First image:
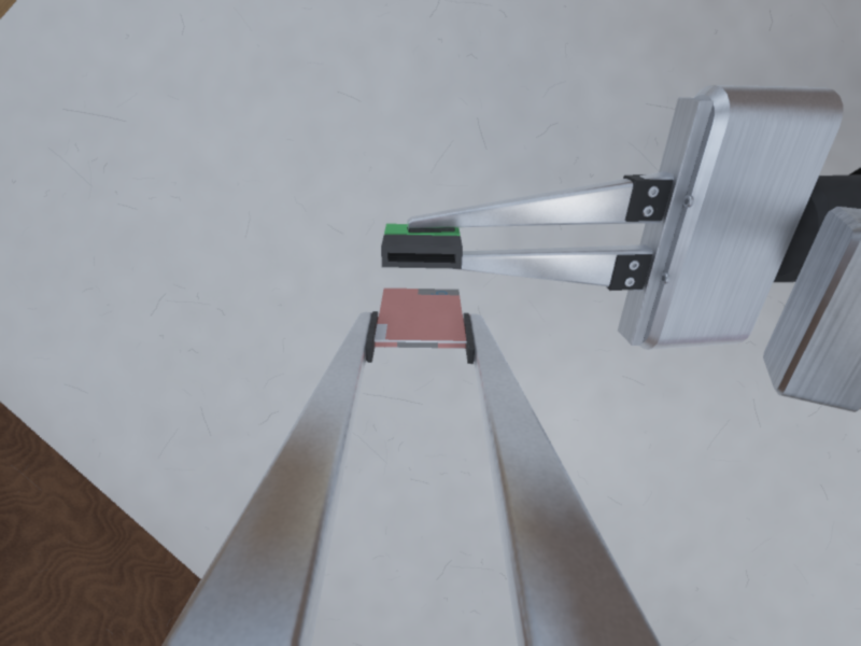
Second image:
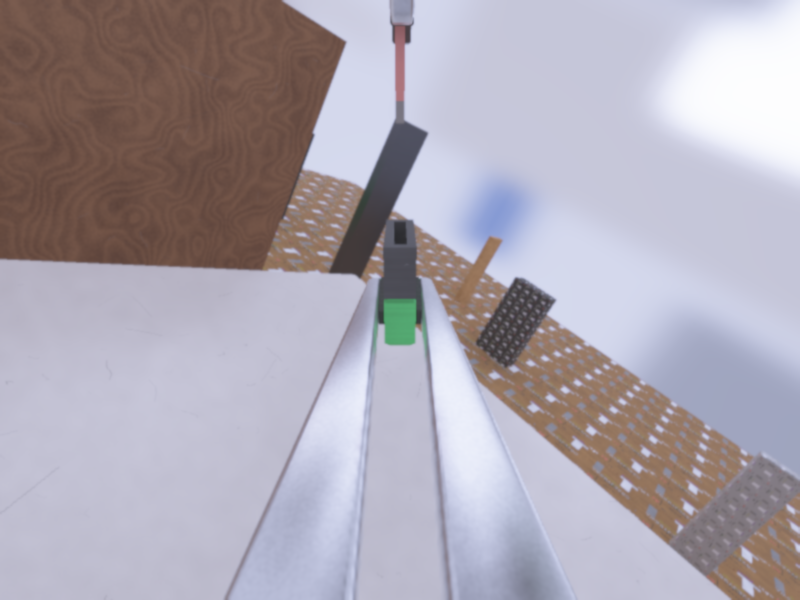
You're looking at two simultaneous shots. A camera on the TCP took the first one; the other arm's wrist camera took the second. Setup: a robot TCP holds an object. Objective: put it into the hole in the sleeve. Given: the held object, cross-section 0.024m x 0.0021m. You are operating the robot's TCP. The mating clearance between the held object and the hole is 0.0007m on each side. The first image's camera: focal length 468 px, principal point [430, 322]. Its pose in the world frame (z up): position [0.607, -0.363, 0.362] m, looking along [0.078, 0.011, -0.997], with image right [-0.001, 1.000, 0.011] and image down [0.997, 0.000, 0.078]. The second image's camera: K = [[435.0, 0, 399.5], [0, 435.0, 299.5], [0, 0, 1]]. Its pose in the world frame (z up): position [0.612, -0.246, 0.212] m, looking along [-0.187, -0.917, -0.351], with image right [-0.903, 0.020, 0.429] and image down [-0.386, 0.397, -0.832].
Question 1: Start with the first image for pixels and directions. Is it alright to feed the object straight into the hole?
Yes. It's lined up and straight, so slide it straight in.
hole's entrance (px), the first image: [421, 257]
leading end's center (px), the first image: [421, 291]
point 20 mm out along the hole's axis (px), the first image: [421, 280]
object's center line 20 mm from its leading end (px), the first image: [420, 322]
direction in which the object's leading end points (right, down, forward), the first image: [-0.01, -0.50, 0.87]
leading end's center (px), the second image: [399, 122]
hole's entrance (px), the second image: [400, 231]
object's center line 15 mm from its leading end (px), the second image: [399, 54]
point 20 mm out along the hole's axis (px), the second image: [400, 156]
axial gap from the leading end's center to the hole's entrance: 28 mm
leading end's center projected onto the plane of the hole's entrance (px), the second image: [399, 231]
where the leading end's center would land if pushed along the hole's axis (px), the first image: [421, 257]
